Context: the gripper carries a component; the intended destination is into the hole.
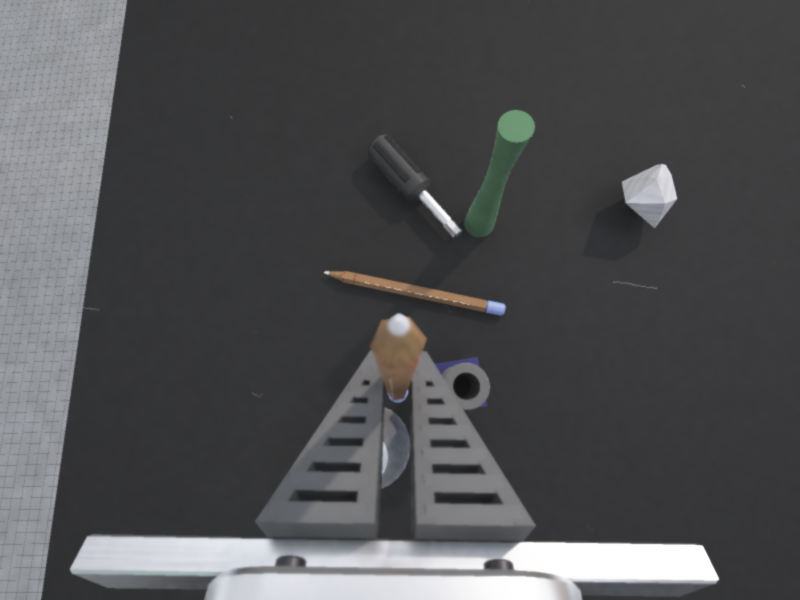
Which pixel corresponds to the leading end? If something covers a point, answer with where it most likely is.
[397, 392]
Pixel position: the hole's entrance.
[466, 386]
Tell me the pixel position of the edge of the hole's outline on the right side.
[480, 386]
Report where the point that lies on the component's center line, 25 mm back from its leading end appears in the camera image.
[397, 387]
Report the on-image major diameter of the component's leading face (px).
14
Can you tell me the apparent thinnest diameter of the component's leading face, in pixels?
14
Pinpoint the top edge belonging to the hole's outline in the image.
[466, 372]
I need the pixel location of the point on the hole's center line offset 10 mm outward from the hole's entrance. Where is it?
[469, 386]
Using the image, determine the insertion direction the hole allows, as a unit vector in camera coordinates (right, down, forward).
[0.05, 0.20, 0.98]
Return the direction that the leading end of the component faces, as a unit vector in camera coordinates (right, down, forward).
[-0.01, 0.30, 0.96]
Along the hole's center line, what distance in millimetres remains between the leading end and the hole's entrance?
Unclear when looking along the axis: probably 0 to 14 mm. A look from the side would settle it.
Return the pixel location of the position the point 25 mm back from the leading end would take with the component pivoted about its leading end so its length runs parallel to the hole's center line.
[393, 395]
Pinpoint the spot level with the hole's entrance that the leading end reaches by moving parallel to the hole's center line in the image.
[397, 392]
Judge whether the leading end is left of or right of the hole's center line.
Left
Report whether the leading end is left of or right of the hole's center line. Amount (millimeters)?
26.5 mm left
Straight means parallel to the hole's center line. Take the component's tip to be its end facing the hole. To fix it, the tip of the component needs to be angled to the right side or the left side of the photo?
It needs to be angled to the right side.
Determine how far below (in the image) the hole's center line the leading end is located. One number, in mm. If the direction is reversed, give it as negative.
+2.4
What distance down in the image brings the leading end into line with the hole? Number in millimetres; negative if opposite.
-2.4
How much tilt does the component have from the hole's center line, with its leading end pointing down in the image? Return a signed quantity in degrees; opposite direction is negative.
+5.5
